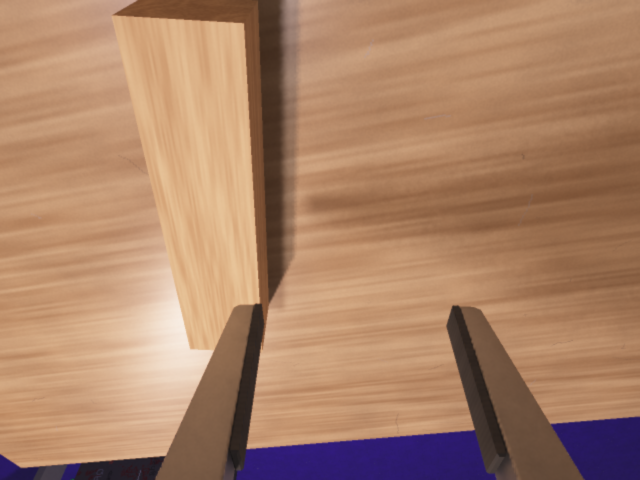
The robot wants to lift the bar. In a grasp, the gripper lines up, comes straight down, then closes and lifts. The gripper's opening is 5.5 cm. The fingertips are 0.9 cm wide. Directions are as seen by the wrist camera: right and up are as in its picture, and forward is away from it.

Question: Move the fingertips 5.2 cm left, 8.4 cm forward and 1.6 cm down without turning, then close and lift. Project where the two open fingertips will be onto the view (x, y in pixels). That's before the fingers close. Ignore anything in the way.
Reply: [181, 316] and [292, 317]

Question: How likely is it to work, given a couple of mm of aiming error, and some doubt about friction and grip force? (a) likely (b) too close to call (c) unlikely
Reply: b
